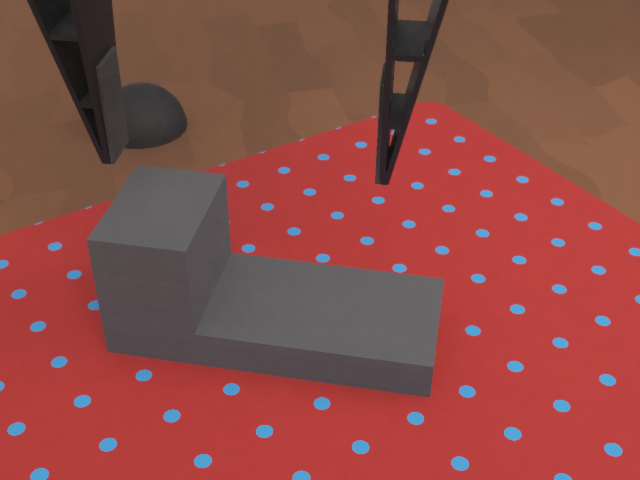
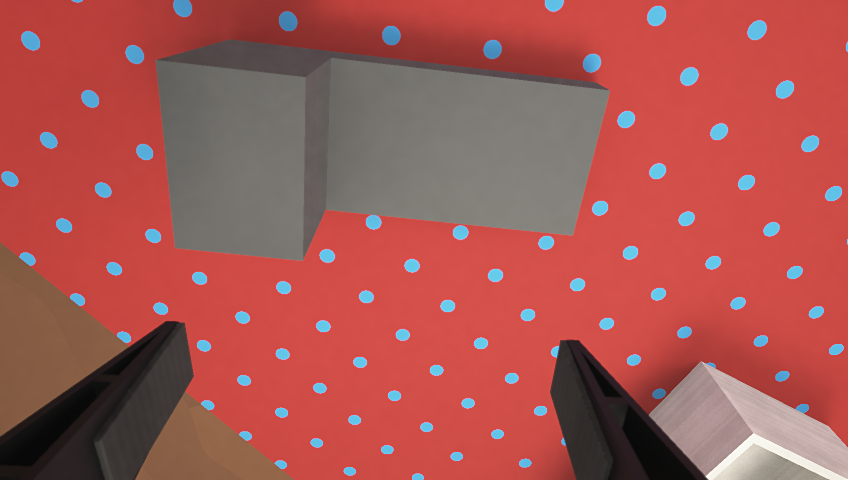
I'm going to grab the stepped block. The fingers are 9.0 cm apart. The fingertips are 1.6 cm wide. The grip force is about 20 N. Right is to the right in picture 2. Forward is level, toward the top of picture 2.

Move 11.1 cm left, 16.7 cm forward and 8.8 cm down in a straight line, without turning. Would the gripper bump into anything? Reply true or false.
false
